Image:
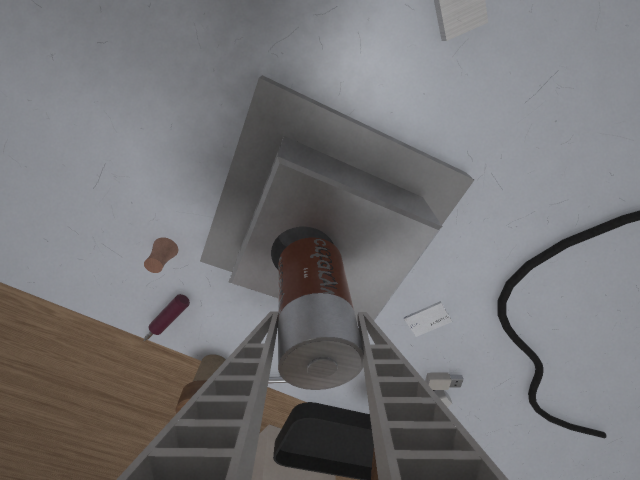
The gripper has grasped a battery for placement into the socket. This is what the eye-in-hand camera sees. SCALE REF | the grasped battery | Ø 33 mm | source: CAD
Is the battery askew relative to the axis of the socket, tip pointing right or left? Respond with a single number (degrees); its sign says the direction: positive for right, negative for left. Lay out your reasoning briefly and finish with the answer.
Tip at (310, 262)
50 mm back along its center line: (319, 342)
If it were straight, that would be at (308, 335)
The difference has a component of 10.8 px right
At about 2.51 px/mm, that's 10.8 / 2.51 = 4.3 mm
Its rear end leans asin(4.3 / 50) = 5° that way, so its tip points left
Final answer: -5

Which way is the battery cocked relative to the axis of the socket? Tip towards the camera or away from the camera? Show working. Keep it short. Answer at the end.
If it were straight, the battery would be seen about 35° from end-on
It's seen about 40° from end-on
Its rear end leans 40 - 35 = 5° away from the camera, so its tip points towards the camera
Final answer: Towards

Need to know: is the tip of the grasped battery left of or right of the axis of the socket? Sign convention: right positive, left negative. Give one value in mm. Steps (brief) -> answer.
Tip at (310, 262), socket at (303, 255)
Gap along the axis ≈ 4.2 mm
Pushed straight in, it lands at (310, 258)
Its miss has a component of 7.1 px right
Scale that way ≈ 1.88 px/mm
Offset = 7.1 / 1.88 = 3.8 mm
Final answer: 3.8

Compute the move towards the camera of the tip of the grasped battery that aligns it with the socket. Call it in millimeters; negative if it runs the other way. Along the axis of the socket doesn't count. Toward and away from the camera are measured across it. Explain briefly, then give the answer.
Tip at (310, 262), socket at (303, 255)
Gap along the axis ≈ 4.2 mm
Pushed straight in, it lands at (310, 258)
Its miss has a component of 3.1 px away from the camera
Scale that way ≈ 1.56 px/mm
Offset = 3.1 / 1.56 = 2.0 mm
Final answer: 2.0

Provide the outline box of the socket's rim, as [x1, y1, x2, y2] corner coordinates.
[271, 226, 336, 280]

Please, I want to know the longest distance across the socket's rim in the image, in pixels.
65 px

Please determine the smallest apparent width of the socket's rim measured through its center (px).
54 px

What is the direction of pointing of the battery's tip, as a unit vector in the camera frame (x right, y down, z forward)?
[-0.09, -0.58, 0.81]

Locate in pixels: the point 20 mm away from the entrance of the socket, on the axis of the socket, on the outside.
(302, 278)

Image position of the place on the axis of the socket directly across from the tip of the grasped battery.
(303, 259)
